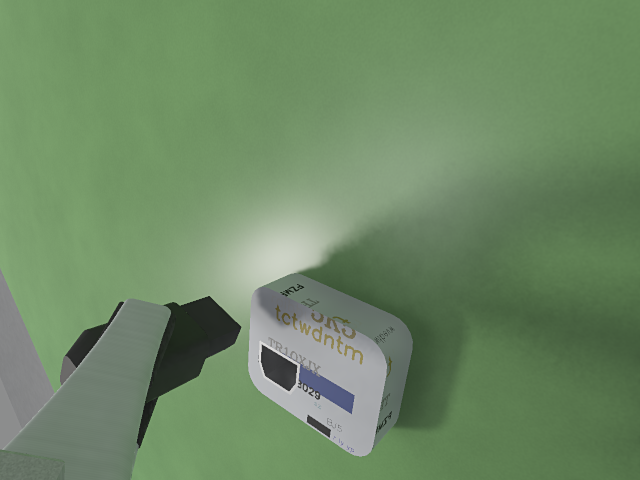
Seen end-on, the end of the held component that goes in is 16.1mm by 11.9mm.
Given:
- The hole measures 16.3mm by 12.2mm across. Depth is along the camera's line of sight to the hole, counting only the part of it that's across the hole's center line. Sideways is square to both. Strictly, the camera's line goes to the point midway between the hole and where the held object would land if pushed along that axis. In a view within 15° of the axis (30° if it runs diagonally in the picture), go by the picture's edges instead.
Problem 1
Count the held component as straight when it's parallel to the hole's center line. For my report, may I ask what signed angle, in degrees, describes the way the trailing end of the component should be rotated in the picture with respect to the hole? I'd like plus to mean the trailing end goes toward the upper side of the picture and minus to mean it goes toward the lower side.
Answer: -2°
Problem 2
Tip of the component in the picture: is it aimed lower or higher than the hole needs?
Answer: lower
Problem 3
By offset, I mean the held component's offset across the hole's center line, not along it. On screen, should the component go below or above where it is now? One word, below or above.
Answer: below
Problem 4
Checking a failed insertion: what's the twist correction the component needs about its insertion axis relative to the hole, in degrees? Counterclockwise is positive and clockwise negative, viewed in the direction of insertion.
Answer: 17°
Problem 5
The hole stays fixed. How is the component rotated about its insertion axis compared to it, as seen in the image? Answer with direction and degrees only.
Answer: clockwise 17 degrees
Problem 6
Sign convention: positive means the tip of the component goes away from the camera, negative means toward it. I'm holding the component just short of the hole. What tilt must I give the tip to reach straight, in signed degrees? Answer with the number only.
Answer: -5
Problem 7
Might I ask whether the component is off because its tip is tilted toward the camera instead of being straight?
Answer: No
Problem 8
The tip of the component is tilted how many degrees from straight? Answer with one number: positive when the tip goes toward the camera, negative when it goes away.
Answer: -5°
